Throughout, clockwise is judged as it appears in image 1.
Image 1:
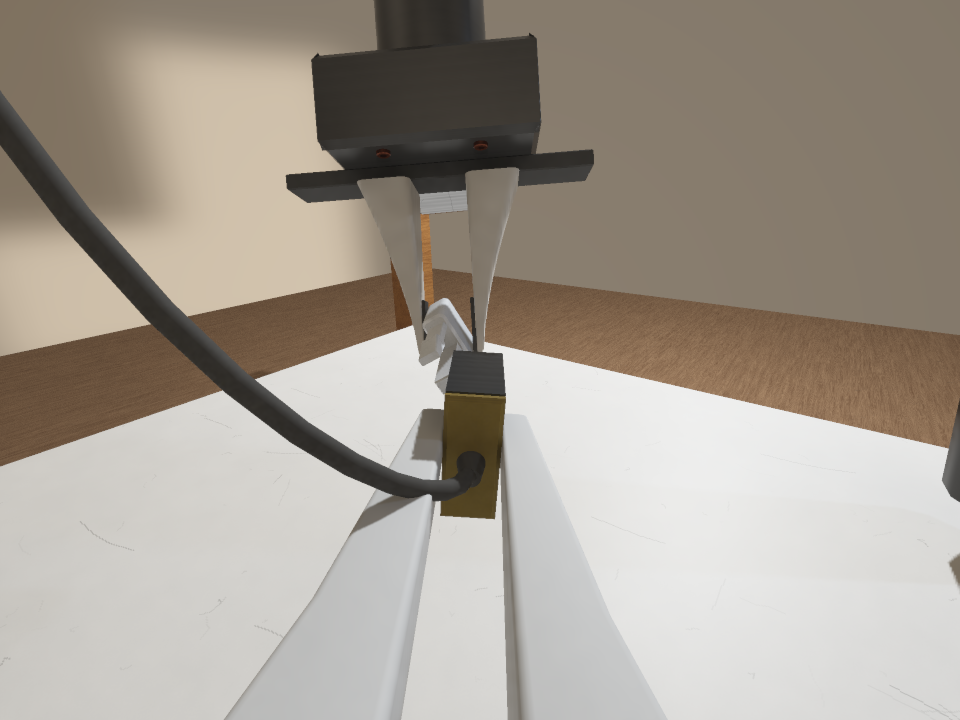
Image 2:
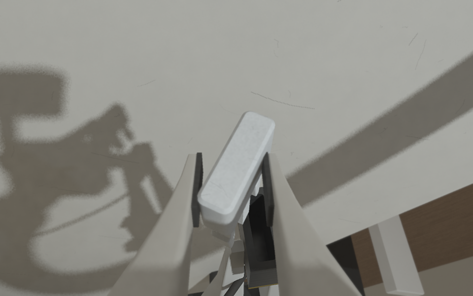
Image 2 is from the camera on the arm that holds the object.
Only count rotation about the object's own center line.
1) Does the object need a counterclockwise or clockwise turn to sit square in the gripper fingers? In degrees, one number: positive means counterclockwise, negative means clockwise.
-26

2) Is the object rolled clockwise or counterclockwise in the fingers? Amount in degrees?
counterclockwise, 26 degrees
